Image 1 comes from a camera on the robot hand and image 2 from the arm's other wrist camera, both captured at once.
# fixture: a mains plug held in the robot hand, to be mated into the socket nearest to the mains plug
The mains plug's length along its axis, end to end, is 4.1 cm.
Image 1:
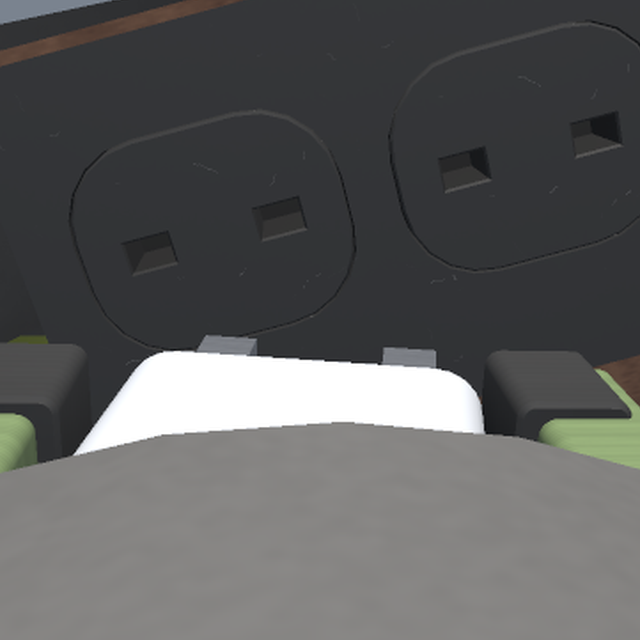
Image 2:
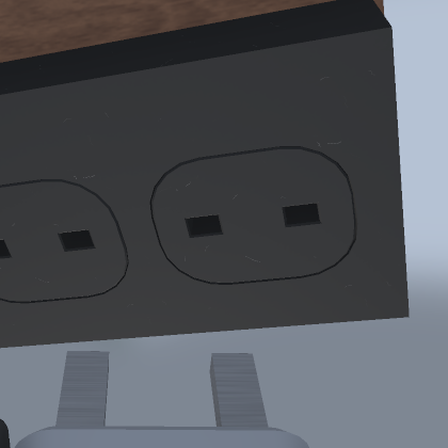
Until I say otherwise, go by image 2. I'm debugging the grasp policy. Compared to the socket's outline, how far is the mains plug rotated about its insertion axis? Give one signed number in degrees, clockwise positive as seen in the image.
16°
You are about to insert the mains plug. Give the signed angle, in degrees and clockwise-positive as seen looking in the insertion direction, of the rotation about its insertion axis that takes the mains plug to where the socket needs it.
-16°
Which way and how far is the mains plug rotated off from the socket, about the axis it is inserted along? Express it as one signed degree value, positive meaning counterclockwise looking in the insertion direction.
-16°
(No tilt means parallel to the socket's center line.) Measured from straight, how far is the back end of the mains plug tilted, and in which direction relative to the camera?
3°, toward the camera
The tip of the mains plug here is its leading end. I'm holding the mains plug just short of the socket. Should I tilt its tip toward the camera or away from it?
Toward the camera.
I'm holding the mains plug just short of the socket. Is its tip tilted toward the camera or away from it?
Away from the camera.
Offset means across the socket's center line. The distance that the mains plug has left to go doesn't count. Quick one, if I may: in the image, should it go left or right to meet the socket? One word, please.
right
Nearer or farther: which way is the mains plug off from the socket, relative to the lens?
Nearer
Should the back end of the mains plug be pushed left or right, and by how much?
Left, 9°
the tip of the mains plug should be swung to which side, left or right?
right
